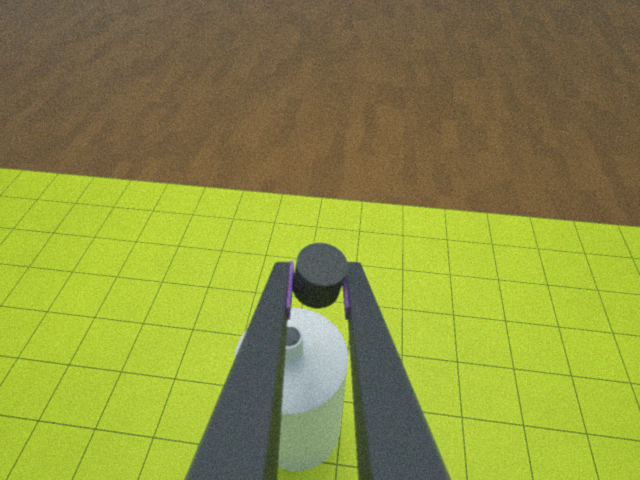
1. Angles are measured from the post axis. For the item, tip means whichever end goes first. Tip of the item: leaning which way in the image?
Left
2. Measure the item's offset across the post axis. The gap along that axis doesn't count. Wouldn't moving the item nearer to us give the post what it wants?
No
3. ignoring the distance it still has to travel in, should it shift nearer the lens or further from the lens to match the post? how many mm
further from the lens, 1.8 mm
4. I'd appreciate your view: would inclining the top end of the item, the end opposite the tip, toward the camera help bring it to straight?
No
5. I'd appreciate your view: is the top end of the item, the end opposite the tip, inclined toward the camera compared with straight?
Yes
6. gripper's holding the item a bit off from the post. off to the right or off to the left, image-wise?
to the right
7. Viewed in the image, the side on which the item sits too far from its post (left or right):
Right
